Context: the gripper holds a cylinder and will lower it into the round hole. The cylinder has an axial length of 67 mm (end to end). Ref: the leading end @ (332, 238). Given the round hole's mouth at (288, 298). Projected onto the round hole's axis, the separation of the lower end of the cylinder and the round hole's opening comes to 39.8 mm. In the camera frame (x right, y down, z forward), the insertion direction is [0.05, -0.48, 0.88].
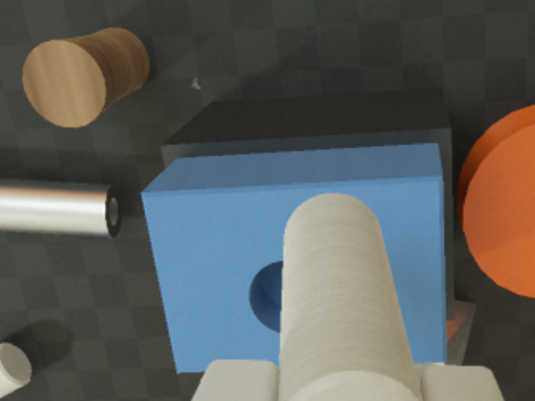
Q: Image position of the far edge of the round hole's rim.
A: (278, 332)
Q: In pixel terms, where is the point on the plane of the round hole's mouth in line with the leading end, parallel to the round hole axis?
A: (346, 182)
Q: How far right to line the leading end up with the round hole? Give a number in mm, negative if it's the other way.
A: -5.5
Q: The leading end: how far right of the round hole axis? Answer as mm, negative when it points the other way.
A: +5.5
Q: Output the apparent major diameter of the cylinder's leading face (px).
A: 85
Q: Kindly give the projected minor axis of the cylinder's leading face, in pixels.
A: 80
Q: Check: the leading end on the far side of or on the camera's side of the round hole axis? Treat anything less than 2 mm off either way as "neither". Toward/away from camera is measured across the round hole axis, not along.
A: camera's side
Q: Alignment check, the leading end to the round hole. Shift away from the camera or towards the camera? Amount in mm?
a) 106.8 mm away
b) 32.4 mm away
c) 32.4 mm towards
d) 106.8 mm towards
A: b
